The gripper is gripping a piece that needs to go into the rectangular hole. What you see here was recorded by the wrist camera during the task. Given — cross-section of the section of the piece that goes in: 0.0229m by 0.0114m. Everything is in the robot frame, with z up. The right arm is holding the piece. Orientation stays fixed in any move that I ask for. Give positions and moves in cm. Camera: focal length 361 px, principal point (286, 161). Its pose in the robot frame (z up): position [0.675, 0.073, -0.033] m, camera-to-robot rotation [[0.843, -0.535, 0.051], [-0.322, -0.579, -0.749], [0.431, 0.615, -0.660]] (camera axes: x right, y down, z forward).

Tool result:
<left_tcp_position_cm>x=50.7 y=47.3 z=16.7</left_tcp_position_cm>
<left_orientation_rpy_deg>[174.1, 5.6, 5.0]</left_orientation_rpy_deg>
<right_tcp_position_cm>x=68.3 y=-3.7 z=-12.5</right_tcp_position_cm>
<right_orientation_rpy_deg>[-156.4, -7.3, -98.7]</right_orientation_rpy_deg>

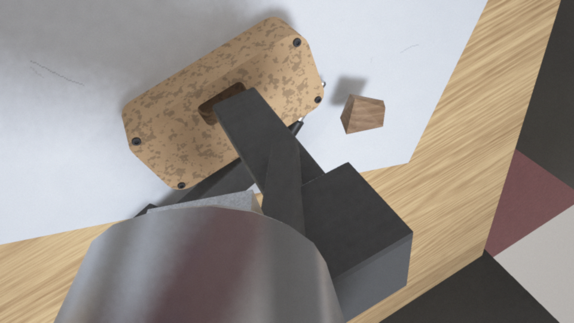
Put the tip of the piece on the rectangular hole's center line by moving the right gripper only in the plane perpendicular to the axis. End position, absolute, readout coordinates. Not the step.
x=67.8 y=-3.7 z=-12.5
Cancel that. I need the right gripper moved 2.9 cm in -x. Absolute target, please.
x=65.4 y=-3.7 z=-12.5
